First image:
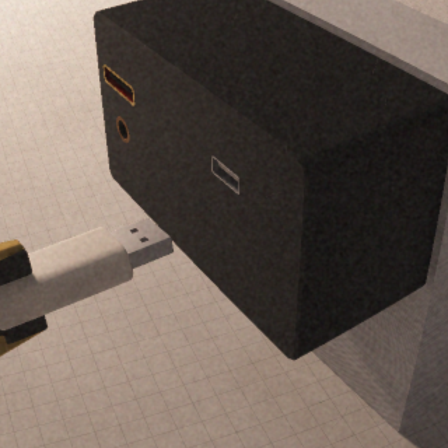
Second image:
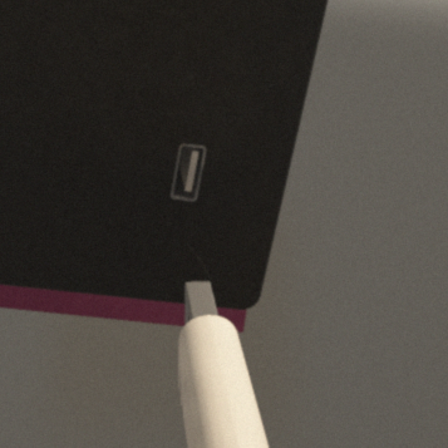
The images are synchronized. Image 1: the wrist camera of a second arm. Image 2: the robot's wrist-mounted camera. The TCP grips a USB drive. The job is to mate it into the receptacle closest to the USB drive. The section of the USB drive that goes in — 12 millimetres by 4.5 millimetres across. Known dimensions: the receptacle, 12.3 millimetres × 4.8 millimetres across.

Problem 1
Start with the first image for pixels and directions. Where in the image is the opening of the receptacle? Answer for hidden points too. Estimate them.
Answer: (225, 174)

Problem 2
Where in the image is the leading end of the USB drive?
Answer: (161, 234)

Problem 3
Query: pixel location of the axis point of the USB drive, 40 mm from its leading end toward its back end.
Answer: (7, 294)

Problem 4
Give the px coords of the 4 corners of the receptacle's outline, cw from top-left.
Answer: (212, 157), (238, 178), (238, 193), (213, 171)

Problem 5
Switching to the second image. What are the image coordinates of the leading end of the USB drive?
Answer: (197, 309)

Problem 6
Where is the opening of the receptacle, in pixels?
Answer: (188, 172)

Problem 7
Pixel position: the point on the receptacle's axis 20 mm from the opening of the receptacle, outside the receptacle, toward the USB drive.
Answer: (202, 227)

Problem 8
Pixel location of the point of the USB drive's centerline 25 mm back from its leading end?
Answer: (221, 426)

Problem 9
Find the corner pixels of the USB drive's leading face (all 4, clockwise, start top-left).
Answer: (184, 281), (209, 280), (209, 336), (184, 337)

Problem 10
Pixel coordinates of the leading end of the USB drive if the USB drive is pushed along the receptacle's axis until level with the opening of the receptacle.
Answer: (179, 223)

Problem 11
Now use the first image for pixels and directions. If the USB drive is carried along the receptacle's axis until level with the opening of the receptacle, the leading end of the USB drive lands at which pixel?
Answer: (252, 197)

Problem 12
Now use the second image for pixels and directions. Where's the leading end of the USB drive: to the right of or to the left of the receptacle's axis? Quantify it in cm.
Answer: Left, 0.43 cm

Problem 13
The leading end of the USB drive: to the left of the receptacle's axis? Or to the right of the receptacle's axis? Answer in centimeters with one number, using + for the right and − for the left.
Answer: -0.43

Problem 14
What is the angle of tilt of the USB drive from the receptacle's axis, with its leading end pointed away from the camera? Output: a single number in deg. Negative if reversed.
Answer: +1

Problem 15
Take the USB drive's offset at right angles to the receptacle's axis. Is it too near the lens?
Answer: No

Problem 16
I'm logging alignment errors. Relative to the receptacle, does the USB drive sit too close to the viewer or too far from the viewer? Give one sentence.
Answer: It sits too far from the viewer.

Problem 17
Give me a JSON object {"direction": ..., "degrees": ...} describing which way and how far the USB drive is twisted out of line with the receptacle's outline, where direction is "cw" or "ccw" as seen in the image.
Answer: {"direction": "ccw", "degrees": 9}

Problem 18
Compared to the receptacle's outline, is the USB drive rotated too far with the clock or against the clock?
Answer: against

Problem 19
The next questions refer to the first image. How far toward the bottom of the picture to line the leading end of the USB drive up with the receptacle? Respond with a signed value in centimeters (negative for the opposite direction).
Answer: -0.81

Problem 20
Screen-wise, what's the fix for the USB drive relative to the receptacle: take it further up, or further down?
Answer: Take it further up on the screen.
